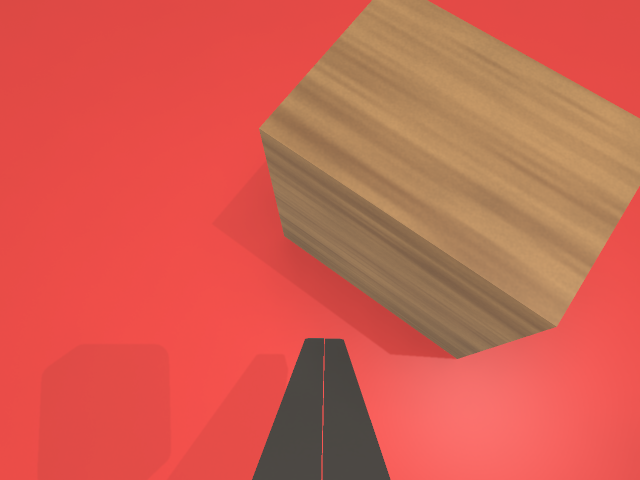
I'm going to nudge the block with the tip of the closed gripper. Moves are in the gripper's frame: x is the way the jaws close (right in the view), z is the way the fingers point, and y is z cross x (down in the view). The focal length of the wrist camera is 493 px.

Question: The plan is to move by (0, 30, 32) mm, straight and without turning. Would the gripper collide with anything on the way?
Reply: No.
